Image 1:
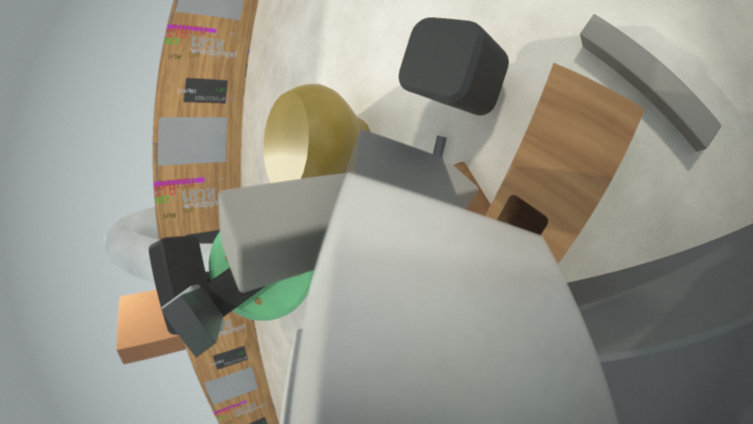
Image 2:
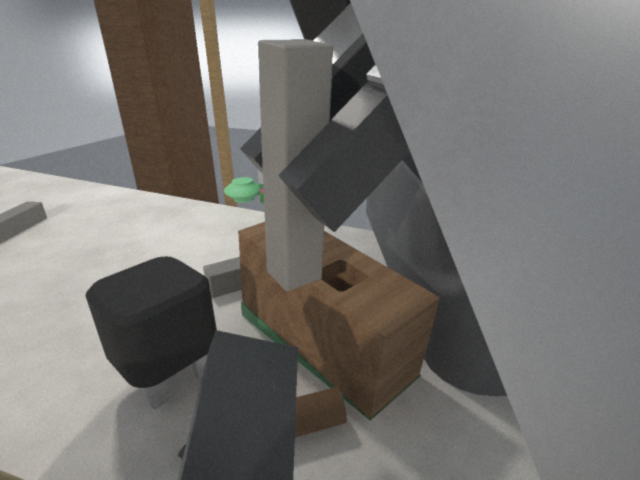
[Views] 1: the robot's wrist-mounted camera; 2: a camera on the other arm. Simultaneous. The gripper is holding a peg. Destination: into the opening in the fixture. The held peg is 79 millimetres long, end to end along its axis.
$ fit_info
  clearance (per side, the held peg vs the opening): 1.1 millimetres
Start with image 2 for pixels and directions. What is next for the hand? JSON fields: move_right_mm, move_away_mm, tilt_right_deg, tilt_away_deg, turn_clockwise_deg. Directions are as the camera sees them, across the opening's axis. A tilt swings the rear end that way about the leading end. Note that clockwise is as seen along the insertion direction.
{"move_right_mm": 18.9, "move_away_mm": 17.6, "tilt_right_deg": 1, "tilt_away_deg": 1, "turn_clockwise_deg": -8}
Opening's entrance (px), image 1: [519, 225]
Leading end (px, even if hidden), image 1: [454, 191]
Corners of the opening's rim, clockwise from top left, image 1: [511, 192], [550, 219], [526, 257], [490, 230]
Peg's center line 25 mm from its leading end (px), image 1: [410, 201]
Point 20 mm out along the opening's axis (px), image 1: [499, 239]
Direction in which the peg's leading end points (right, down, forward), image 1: [0.73, -0.18, 0.65]
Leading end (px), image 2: [294, 274]
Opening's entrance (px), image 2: [340, 274]
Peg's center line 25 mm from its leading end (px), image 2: [294, 216]
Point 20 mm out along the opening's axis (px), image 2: [344, 234]
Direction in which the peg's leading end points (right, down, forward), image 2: [-0.04, 0.85, 0.52]
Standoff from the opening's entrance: 11.2 mm
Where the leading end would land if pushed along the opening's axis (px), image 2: [293, 297]
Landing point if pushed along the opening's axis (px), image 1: [468, 187]
